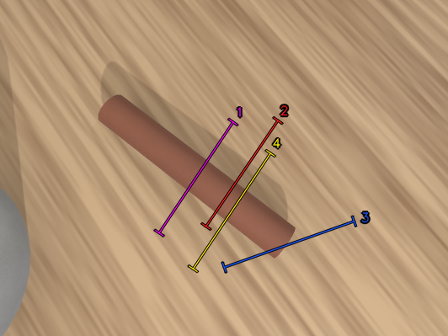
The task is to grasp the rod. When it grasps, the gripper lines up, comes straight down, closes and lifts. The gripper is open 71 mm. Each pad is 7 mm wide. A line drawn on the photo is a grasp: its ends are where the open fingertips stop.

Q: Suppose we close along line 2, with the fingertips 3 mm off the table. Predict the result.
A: It's held firmly, and lifts cleanly.
